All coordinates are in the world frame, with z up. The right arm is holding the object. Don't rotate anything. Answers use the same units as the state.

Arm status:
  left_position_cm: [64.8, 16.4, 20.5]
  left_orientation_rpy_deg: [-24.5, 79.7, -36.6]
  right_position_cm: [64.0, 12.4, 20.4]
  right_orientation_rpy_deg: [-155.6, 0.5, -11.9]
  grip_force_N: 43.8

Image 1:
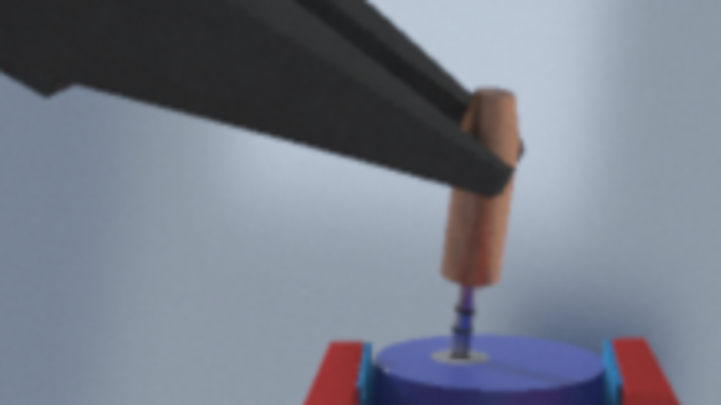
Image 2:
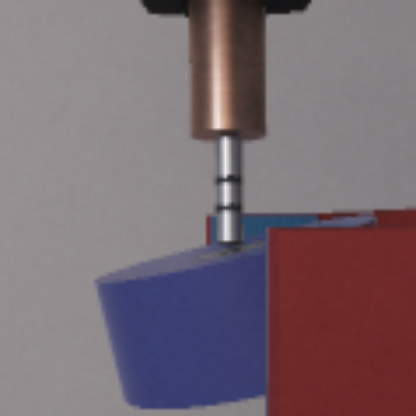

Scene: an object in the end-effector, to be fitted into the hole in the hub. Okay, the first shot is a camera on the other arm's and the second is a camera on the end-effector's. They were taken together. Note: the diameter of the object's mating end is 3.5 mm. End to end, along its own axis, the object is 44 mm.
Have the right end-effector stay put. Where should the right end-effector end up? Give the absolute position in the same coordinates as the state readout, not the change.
[64.0, 12.4, 20.4]
